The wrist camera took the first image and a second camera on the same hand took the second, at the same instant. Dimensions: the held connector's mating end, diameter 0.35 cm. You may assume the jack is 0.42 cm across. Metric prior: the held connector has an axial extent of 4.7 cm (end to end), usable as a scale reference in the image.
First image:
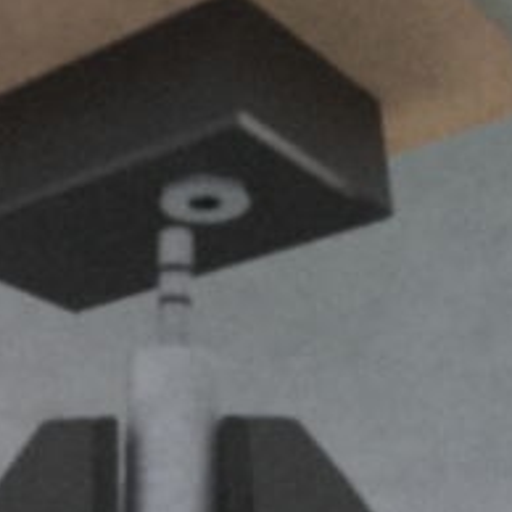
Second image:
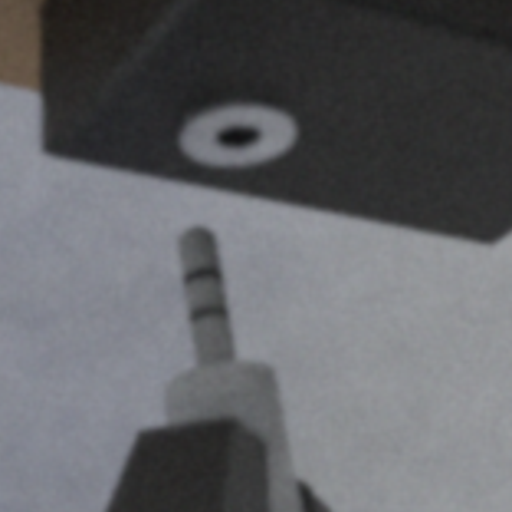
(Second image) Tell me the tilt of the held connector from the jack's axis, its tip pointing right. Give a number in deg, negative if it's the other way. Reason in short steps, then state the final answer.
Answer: Tip at x=195, y=232
10 mm back along its center line: x=212, y=338
If it were straight, that would be at x=204, y=339
The difference has a component of 8.4 px right
At about 11.72 px/mm, that's 8.4 / 11.72 = 0.7 mm
Its rear end leans asin(0.7 / 10) = 4° that way, so its tip points left
So: -4
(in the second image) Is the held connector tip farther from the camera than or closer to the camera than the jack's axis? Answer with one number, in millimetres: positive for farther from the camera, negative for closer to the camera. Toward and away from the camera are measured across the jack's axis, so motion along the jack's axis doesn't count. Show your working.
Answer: The second image: tip at x=195, y=232, jack at x=238, y=136
The first image: tip at x=176, y=231, jack at x=205, y=203
Let g be the gap along the axis, d the offset away from the second image's camera, and s the offset to the right in the second image
s ≈ -4.5 mm
In the second image it looks 8.1 mm out along the axis: 0.87 g + 0.5 d + 0.01 s = 8.1
In the first image it looks -3.2 mm across the axis (right is positive): -0.93 d - 0.38 s = -3.2
Solving: g = 6.3 mm, d = 5.3 mm
So: +5.3
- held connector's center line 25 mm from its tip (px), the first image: x=172, y=466
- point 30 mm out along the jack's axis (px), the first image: x=214, y=465
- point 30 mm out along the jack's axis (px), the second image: x=272, y=474
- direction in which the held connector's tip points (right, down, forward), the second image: [-0.13, -0.83, 0.53]
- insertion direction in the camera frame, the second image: [-0.06, -0.84, 0.54]
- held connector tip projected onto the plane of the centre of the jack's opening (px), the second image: x=190, y=170
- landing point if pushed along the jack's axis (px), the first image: x=175, y=179
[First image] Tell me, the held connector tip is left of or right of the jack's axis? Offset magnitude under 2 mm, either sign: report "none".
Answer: left
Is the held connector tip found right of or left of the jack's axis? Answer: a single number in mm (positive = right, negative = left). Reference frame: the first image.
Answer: -3.3
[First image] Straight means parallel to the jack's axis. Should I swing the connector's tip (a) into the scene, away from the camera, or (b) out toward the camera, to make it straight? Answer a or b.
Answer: a
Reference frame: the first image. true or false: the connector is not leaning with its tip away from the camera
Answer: true
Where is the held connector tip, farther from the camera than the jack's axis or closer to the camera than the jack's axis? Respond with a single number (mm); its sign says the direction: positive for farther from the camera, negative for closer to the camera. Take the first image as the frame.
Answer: -6.2
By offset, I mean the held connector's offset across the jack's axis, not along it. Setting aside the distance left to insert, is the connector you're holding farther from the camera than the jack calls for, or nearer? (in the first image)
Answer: Nearer
